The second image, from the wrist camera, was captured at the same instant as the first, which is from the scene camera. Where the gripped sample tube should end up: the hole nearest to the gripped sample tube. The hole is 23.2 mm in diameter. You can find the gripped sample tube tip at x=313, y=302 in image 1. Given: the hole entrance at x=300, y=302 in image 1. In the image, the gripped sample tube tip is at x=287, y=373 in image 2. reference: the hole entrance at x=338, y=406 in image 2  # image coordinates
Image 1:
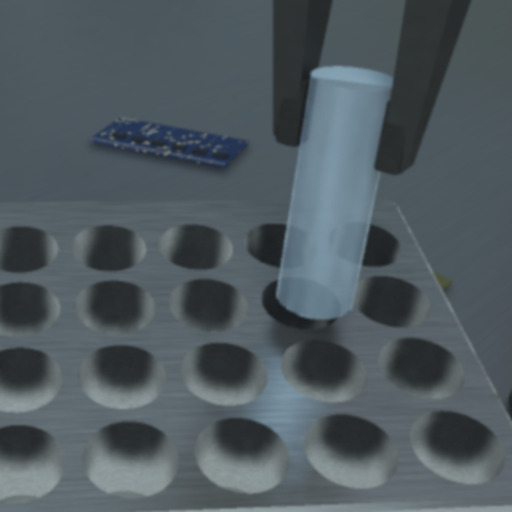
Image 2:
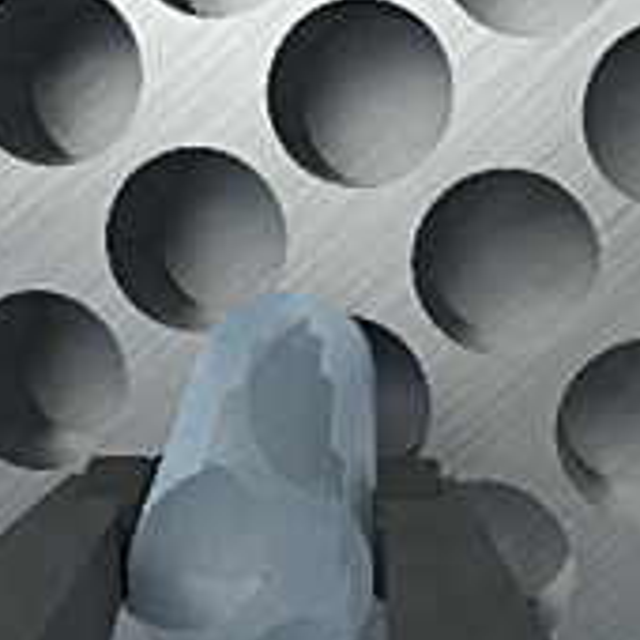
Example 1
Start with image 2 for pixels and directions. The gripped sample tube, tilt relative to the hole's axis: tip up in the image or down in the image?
up
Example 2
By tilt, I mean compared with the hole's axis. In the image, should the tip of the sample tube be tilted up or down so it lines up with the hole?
down
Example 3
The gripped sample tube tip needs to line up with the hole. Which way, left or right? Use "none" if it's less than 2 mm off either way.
right
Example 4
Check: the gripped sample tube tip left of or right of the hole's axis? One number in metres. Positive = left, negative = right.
+0.0054
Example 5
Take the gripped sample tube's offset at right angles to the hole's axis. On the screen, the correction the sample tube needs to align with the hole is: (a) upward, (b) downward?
(b) downward
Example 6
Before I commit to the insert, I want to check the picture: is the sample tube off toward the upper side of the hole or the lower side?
It's off toward the upper side in the picture.
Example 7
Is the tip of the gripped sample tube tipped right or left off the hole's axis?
left
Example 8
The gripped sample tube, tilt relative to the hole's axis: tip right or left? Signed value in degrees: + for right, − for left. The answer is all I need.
-7
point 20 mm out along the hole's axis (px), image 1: x=313, y=249
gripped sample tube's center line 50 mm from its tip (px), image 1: x=344, y=131
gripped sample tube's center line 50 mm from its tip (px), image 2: x=260, y=521
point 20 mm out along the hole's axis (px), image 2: x=314, y=428
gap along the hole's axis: 0.0066 m
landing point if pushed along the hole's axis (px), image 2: x=295, y=367
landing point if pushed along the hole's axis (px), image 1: x=309, y=319
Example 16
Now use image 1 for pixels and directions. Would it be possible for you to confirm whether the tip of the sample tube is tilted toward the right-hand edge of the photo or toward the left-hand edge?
It is tilted toward the right-hand edge.
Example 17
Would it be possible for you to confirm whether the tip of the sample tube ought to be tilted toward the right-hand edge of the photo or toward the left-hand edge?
It ought to be tilted toward the left-hand edge.
